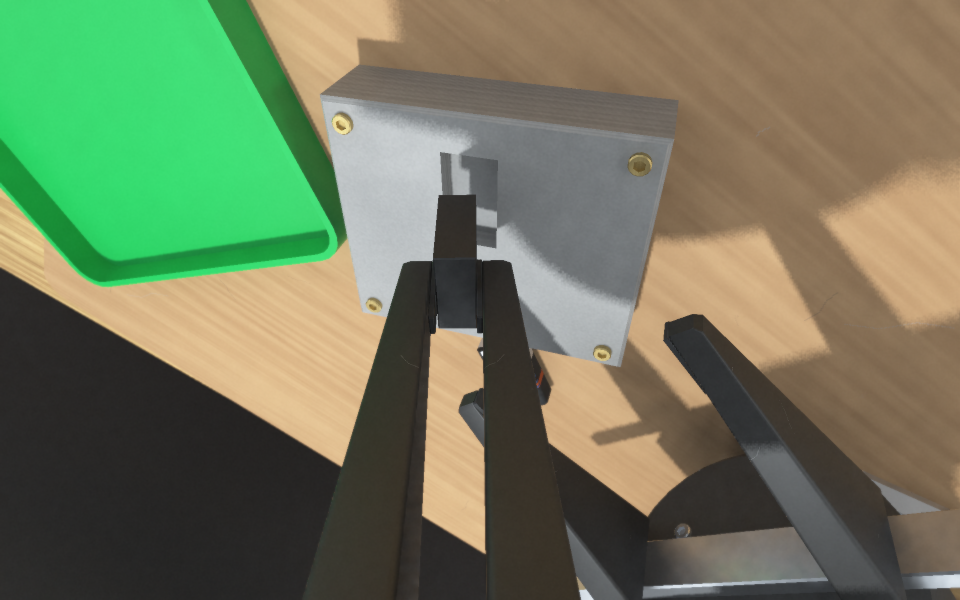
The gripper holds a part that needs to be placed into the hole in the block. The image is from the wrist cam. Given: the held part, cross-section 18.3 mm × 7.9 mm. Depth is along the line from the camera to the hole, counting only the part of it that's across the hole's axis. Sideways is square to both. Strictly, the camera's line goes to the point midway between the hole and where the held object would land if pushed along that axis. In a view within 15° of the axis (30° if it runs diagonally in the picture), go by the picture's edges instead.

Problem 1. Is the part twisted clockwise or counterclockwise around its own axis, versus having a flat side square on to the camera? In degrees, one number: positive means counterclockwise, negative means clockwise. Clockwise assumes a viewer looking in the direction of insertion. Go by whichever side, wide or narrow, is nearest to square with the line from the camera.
4
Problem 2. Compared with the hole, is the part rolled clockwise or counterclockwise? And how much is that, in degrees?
0°
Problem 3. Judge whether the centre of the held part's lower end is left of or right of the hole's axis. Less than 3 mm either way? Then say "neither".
neither
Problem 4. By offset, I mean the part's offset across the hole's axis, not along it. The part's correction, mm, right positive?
-1 mm
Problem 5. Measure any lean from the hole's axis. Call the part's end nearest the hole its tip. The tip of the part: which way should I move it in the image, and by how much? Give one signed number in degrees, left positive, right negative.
-16°
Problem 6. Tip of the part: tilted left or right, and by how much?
Left by 16°
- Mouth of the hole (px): (469, 202)
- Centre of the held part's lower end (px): (458, 229)
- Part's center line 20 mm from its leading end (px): (456, 289)
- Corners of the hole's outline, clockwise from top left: (440, 152), (497, 160), (496, 248), (444, 239)
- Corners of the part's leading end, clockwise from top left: (438, 194), (476, 194), (477, 262), (442, 262)
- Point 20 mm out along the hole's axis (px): (440, 251)
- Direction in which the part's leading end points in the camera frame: [-0.01, -0.67, 0.74]
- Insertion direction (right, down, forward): [0.29, -0.63, 0.72]
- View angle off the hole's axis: 36°
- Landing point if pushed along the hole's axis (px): (472, 205)
